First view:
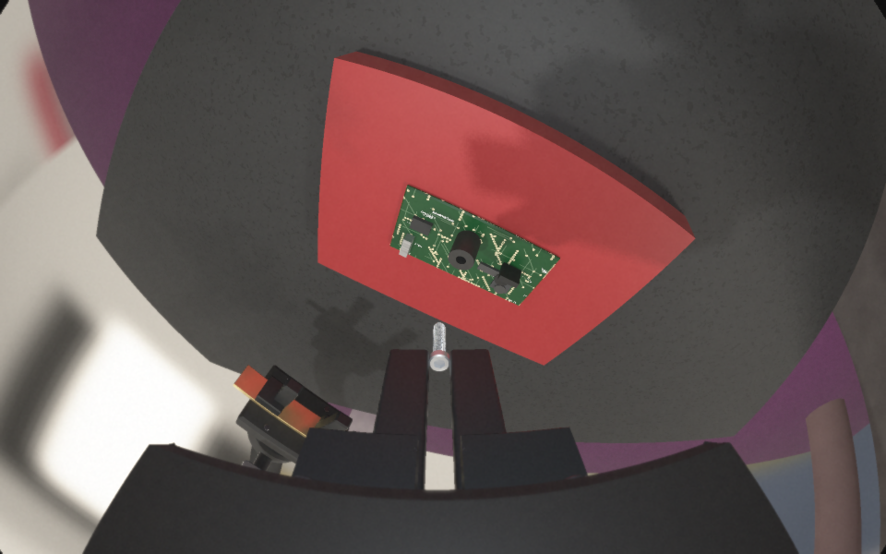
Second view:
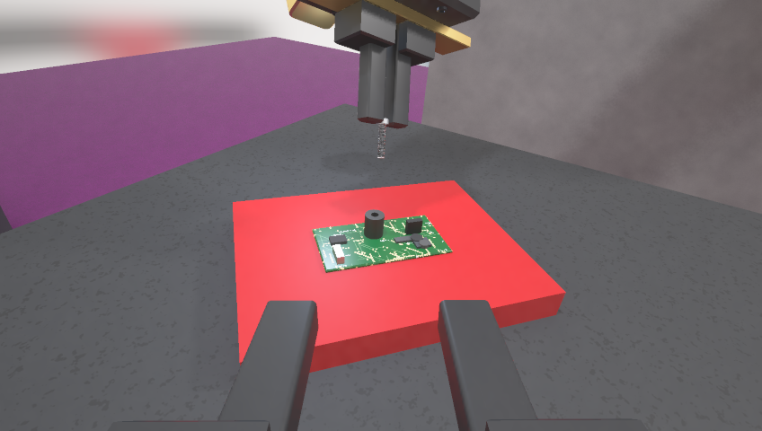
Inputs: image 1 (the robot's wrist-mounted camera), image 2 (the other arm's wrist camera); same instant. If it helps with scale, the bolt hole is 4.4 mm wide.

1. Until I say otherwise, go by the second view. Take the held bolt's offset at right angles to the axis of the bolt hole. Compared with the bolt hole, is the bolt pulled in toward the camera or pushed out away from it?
Pushed out
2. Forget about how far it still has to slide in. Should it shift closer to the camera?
Yes
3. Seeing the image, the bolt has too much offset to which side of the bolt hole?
The right
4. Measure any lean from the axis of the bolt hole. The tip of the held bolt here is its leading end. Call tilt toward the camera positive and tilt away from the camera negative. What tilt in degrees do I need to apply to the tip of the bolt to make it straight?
-29°
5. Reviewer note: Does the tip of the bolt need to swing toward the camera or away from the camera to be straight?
The tip needs to swing 29° away from the camera.
